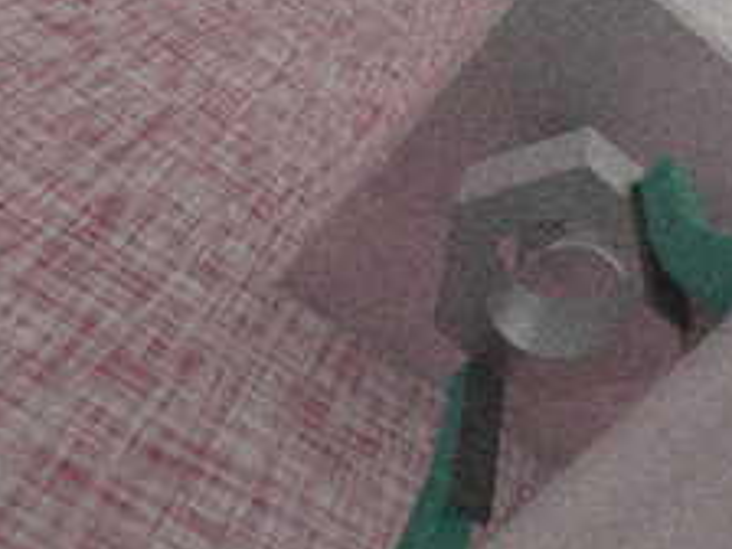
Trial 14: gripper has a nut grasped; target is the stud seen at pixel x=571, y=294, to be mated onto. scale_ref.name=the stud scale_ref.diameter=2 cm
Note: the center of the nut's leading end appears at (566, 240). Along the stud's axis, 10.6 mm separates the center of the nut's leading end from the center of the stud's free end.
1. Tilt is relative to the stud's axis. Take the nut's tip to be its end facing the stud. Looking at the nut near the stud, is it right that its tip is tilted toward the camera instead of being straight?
No
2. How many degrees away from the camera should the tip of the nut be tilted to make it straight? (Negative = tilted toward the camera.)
-4°
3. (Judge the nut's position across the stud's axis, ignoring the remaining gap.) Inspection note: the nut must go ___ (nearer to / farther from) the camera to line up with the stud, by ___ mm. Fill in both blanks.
Farther from, 15.6 mm
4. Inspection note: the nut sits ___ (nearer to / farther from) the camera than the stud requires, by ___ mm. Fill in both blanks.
Nearer to, 15.6 mm
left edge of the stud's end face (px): (517, 295)
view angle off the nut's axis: 24°
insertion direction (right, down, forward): [-0.01, -0.44, 0.90]
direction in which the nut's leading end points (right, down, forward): [0.06, -0.38, 0.92]
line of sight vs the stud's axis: 31°
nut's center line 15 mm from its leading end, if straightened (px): (567, 290)
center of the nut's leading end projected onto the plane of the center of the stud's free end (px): (566, 210)
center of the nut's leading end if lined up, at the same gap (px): (572, 328)
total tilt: 5°
